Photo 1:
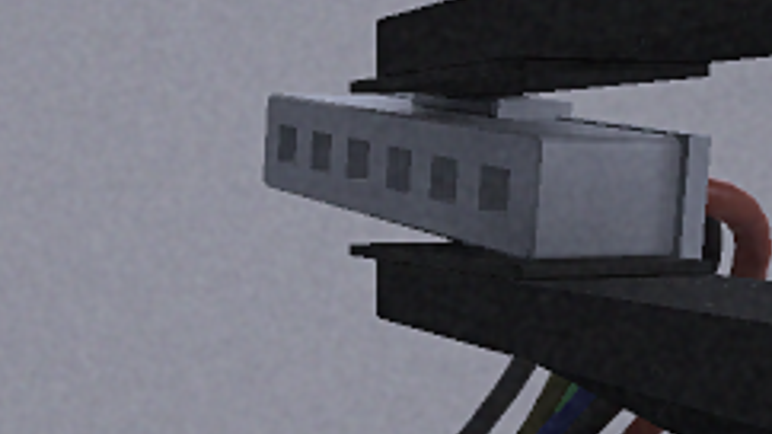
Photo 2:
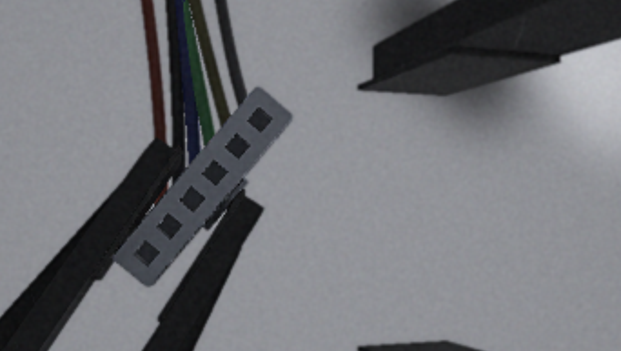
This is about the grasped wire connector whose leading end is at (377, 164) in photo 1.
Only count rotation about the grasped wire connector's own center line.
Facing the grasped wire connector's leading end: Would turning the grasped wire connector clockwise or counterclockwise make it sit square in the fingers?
counterclockwise

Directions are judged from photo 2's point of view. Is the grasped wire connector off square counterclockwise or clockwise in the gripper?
clockwise
